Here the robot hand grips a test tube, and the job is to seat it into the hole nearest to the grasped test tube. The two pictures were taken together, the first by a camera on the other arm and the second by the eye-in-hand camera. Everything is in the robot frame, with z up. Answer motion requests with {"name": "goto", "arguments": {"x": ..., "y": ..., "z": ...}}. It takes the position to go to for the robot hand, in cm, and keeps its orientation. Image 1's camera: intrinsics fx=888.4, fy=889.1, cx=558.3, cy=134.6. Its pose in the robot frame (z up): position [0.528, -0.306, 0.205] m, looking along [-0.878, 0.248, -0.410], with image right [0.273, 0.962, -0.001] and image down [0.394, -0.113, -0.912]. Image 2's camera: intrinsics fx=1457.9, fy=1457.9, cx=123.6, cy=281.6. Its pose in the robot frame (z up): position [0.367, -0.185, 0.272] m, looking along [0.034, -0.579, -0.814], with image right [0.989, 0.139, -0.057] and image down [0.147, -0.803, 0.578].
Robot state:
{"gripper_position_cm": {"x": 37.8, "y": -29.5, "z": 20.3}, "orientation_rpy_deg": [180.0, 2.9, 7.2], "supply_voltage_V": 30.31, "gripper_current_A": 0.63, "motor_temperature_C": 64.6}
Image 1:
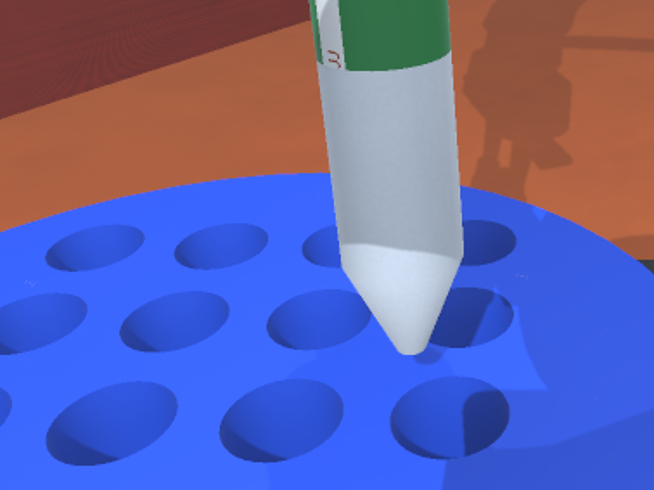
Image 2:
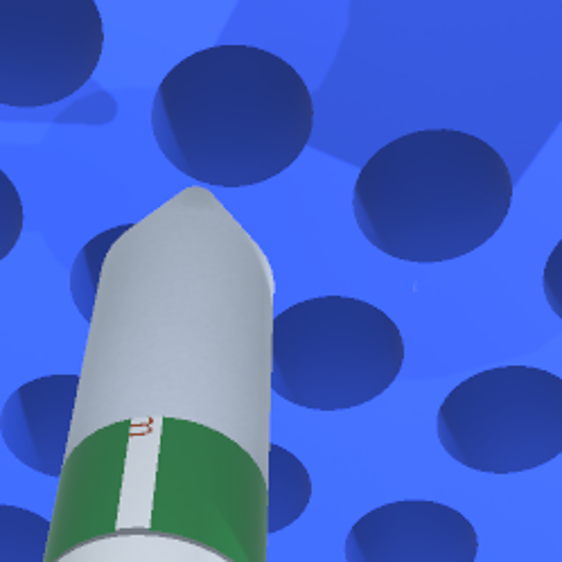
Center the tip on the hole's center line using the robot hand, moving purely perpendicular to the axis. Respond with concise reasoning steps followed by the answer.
Now at {"x": 37.8, "y": -29.5, "z": 20.3}
Move by {"x": 0.4, "y": 0.6, "z": 0.0}
x: 37.8 + 0.4 = 38.2
y: -29.5 + 0.6 = -28.9
z: 20.3 + 0.0 = 20.3
Final answer: {"name": "goto", "arguments": {"x": 38.2, "y": -28.9, "z": 20.3}}
